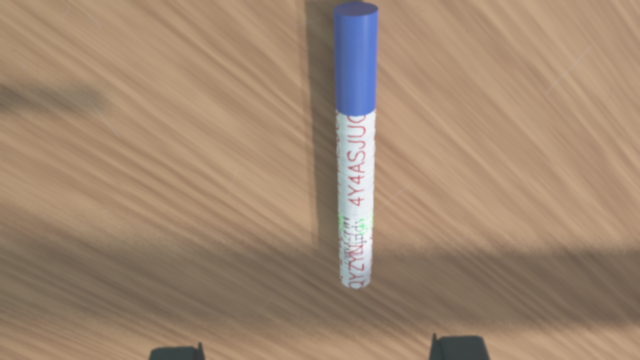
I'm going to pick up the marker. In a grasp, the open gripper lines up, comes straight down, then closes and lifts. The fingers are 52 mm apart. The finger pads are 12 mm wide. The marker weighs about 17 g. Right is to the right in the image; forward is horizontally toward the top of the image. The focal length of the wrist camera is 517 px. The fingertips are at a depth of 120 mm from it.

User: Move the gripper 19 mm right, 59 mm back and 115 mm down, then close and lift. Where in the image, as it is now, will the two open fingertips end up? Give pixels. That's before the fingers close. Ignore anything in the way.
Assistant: (296, 222) and (404, 218)

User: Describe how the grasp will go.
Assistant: It's held firmly, and lifts cleanly.

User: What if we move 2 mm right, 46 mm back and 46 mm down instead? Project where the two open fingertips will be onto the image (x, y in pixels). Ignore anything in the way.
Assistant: (247, 323) and (393, 317)

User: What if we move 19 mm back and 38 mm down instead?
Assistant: (231, 290) and (397, 284)

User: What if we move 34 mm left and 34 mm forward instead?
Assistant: (3, 256) and (276, 246)
